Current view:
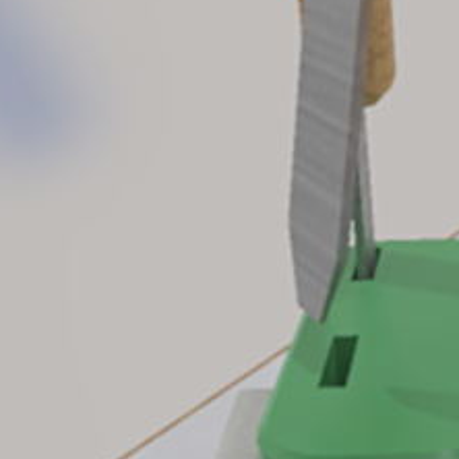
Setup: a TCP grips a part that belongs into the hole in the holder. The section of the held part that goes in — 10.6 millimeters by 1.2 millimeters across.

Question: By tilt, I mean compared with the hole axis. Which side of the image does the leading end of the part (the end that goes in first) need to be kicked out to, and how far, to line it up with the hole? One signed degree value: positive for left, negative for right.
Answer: -9°
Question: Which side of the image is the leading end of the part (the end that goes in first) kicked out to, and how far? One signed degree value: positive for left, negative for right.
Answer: 9°
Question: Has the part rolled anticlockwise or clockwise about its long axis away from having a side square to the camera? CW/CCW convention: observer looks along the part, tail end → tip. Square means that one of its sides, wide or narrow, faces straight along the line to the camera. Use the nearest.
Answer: anticlockwise
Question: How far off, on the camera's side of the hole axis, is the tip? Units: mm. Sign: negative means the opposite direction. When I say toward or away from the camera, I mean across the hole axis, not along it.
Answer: 3.3
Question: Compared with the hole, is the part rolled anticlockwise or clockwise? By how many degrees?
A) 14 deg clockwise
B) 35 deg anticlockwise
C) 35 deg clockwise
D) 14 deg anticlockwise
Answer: B
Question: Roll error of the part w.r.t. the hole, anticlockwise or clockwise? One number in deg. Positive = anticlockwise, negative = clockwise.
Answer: 35
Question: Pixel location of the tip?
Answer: [310, 314]
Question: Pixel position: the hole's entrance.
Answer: [339, 360]
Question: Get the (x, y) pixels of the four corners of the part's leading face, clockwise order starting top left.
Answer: [297, 305], [303, 304], [324, 323], [318, 324]
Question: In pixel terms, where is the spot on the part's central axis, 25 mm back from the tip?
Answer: [331, 67]
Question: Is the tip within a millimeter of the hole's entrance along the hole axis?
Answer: no
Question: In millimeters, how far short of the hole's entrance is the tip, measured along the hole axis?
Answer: 7.1 mm
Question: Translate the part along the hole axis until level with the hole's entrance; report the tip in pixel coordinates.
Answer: [317, 377]
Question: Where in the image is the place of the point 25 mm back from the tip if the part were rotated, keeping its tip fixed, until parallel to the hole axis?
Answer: [286, 65]
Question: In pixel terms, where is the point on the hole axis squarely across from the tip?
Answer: [333, 298]
